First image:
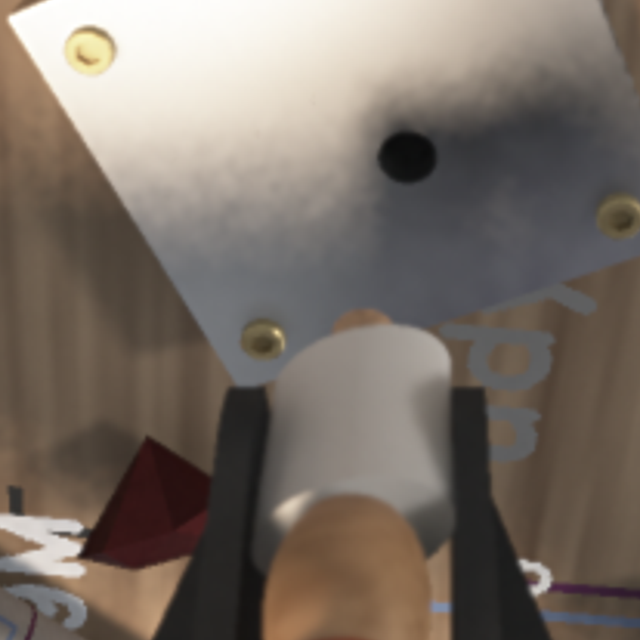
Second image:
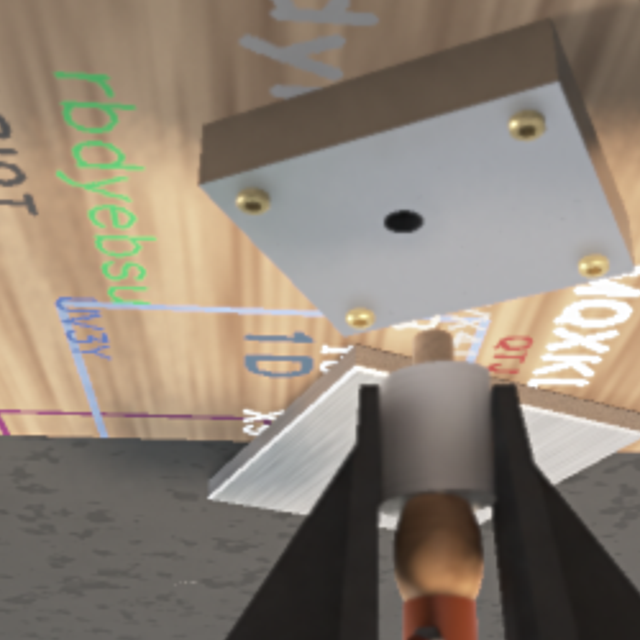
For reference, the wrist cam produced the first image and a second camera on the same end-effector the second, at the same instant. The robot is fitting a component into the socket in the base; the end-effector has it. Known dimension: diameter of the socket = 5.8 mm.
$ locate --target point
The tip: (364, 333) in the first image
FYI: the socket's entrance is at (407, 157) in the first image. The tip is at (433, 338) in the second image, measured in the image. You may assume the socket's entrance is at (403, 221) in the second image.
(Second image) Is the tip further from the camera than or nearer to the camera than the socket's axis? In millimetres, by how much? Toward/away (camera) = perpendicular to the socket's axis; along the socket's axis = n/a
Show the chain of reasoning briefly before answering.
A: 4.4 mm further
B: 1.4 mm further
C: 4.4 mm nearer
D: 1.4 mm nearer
The second image: tip at (433, 338), socket at (403, 221)
The first image: tip at (364, 333), socket at (407, 157)
Let g be the gap along the axis, d the offset away from the second image's camera, and s the offset to the right in the second image
s ≈ 3.5 mm
In the second image it looks 15.0 mm out along the axis: 0.82 g + 0.57 d - 0.01 s = 15.0
In the first image it looks 14.6 mm out along the axis: 0.49 g - 0.87 d + 0.07 s = 14.6
Solving: g = 21.4 mm, d = -4.4 mm
So: C
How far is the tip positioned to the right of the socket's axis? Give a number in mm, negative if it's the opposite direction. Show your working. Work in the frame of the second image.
Tip at (433, 338), socket at (403, 221)
Gap along the axis ≈ 21.5 mm
Pushed straight in, it lands at (427, 202)
Its miss has a component of 24.7 px to the right
Scale that way ≈ 7.15 px/mm
Offset = 24.7 / 7.15 = 3.5 mm
So: 3.5
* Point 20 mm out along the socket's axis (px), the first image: (403, 276)
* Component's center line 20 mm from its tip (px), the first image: (354, 508)
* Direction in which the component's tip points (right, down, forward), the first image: [0.00, -0.48, 0.88]
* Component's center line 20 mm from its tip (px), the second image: (436, 484)
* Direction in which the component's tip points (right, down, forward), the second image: [0.00, -0.89, 0.46]
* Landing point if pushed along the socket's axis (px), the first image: (374, 199)
